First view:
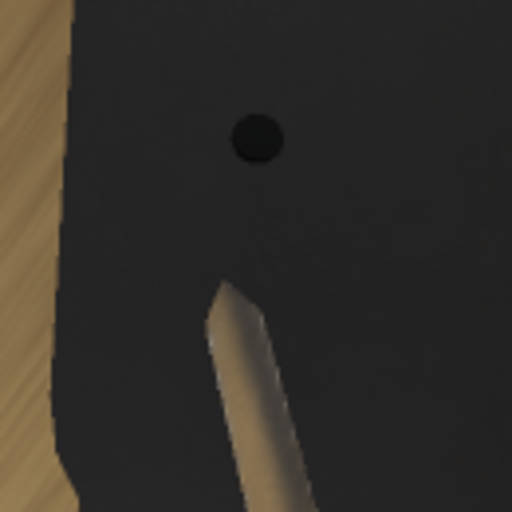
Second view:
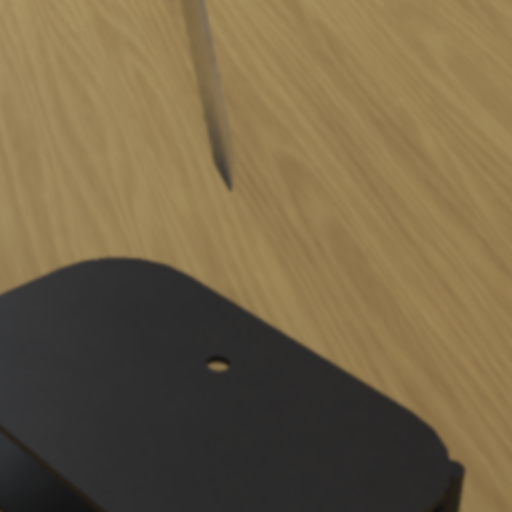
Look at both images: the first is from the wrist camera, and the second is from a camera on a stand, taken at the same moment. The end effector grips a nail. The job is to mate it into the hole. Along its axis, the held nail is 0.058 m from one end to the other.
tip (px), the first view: (224, 284)
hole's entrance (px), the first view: (257, 139)
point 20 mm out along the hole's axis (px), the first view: (247, 212)
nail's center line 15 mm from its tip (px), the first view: (250, 387)
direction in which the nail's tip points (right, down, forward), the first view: [-0.16, -0.49, 0.86]
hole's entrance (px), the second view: (217, 363)
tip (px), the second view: (230, 190)
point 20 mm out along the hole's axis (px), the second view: (221, 275)
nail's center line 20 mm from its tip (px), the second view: (211, 94)
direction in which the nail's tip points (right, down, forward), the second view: [0.24, 0.84, 0.49]
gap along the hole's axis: 38 mm
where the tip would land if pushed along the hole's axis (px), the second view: (222, 362)
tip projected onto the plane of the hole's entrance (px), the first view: (247, 134)
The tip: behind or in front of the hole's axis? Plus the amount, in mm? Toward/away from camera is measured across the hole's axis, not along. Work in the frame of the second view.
0 mm
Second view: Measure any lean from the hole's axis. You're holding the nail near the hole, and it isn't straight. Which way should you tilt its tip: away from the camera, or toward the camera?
toward
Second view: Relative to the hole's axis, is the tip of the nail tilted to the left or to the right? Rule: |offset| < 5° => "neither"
right
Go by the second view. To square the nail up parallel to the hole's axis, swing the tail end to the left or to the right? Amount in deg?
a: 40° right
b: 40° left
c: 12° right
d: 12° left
c
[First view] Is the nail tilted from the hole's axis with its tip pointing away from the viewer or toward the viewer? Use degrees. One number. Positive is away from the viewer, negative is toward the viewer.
-6
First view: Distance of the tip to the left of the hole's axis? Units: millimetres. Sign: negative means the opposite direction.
1
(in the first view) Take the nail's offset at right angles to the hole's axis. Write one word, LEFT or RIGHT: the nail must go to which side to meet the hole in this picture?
RIGHT
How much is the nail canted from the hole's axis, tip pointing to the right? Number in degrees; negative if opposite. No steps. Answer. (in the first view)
-11
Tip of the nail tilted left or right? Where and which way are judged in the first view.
Left
